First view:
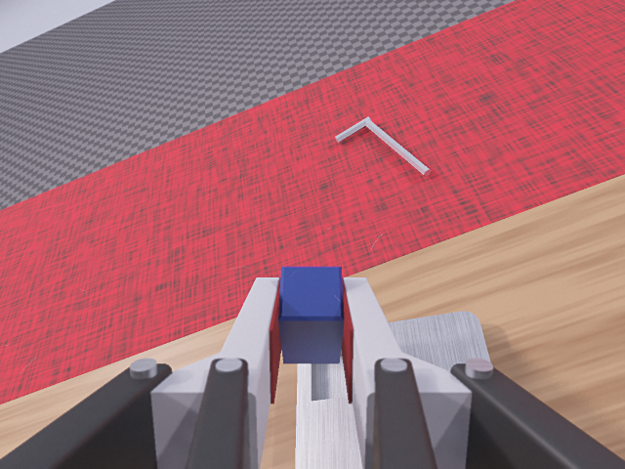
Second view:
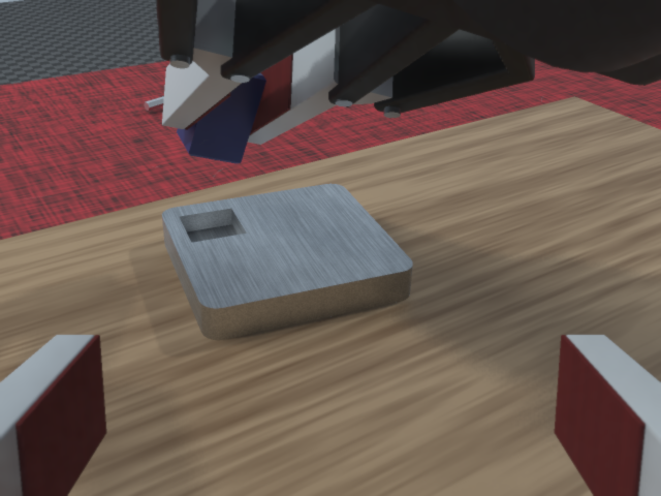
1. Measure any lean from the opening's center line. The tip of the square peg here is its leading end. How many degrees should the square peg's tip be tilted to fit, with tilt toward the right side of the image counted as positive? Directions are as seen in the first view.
19°
